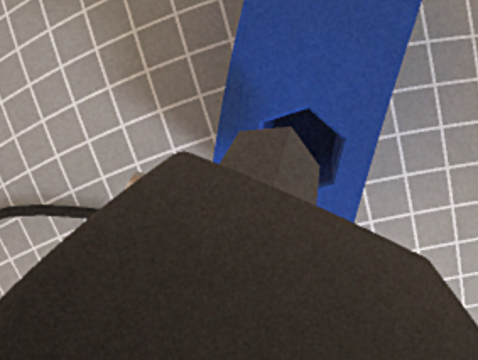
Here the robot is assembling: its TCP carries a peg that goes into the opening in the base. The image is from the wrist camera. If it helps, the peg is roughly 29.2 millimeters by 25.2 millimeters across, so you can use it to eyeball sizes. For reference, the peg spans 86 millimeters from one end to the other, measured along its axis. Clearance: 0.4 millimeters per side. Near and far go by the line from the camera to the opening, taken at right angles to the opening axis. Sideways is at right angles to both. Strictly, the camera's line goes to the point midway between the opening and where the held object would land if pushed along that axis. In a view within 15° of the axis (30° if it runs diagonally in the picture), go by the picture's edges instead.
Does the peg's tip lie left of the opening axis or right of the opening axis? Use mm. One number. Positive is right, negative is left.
-6.3
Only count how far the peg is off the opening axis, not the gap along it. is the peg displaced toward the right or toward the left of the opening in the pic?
toward the left
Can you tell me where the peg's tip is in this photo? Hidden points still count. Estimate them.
(269, 168)
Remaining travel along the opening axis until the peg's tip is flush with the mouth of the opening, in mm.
Hard to tell from nearly end-on: probably 4 to 21 mm. A side view would help.
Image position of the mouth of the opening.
(297, 152)
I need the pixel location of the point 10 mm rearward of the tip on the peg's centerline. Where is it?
(265, 181)
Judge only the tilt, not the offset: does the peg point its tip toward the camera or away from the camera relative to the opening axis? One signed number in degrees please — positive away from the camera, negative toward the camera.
-4
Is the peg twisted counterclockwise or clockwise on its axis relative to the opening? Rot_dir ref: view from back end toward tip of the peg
clockwise
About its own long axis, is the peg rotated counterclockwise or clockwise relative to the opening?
clockwise
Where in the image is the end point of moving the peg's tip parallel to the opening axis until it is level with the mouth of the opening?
(276, 153)
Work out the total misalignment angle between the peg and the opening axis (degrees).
5°
